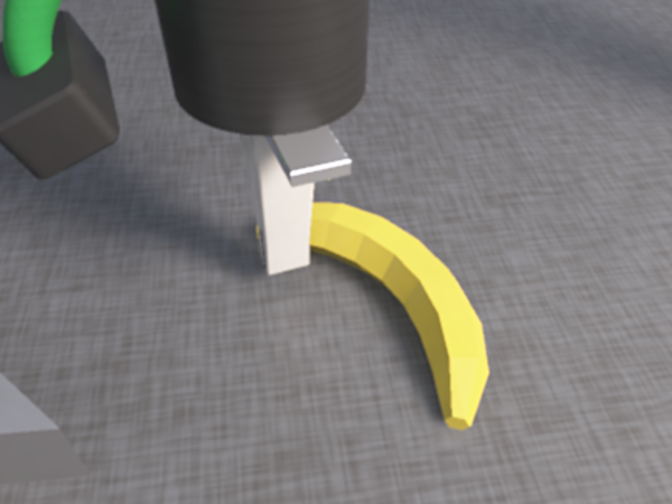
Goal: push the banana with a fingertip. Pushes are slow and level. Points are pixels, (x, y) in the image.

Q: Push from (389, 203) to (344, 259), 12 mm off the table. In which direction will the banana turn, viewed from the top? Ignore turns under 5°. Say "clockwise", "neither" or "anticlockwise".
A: anticlockwise
